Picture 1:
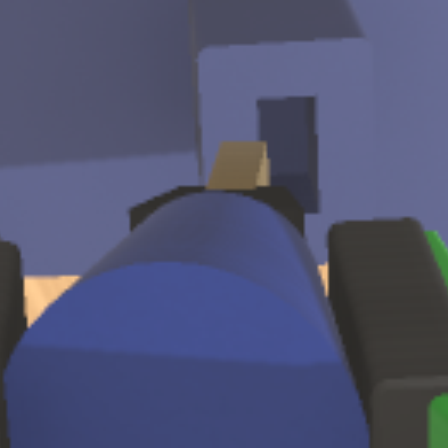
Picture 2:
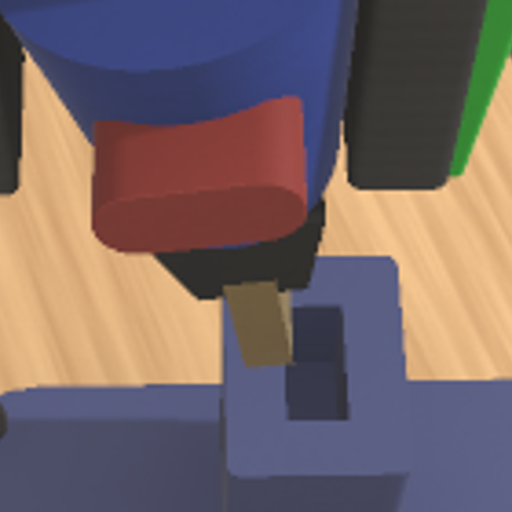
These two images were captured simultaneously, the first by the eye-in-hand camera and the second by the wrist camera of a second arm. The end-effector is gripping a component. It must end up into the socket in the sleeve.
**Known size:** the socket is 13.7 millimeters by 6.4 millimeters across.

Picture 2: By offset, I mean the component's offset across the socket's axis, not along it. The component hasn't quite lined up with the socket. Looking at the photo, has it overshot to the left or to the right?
It has overshot to the left.
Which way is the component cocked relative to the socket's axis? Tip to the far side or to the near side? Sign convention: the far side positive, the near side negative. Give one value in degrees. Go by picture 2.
-1
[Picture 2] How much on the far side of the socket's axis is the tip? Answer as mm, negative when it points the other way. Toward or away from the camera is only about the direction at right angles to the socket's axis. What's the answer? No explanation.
-0.7
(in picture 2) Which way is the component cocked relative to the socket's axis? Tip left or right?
right
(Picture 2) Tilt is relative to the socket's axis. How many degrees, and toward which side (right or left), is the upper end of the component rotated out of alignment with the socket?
9° to the left
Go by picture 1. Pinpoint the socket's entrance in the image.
[288, 156]
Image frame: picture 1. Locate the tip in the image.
[247, 193]
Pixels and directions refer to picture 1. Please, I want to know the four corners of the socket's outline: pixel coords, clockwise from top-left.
[256, 99], [315, 95], [319, 213], [261, 216]
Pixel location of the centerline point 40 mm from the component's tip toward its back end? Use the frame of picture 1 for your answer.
[199, 375]
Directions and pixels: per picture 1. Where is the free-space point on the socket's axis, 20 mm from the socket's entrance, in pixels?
[307, 232]
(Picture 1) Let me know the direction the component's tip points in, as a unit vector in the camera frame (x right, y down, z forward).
[0.17, -0.28, 0.95]
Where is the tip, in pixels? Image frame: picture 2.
[268, 316]
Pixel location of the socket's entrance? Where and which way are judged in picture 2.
[315, 362]
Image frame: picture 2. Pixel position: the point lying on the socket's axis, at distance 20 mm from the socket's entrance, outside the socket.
[328, 252]
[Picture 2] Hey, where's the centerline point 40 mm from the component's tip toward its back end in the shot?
[199, 25]
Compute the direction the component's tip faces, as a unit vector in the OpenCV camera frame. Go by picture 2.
[0.16, 0.44, 0.88]
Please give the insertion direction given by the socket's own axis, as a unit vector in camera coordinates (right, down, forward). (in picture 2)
[0.00, 0.42, 0.91]
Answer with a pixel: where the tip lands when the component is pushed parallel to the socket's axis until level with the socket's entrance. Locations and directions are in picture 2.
[265, 364]
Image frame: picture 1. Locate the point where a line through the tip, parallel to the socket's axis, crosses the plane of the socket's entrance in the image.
[241, 160]
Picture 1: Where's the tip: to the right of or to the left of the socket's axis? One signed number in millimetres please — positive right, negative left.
-5.1
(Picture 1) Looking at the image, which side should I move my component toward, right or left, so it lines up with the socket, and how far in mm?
Right, 5.1 mm
